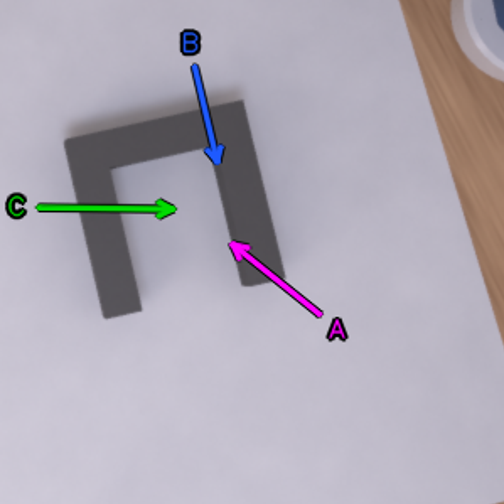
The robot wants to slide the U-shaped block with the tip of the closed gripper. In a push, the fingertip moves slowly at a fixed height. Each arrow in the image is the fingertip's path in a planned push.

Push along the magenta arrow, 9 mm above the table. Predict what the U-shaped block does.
It slides along with almost no turn.
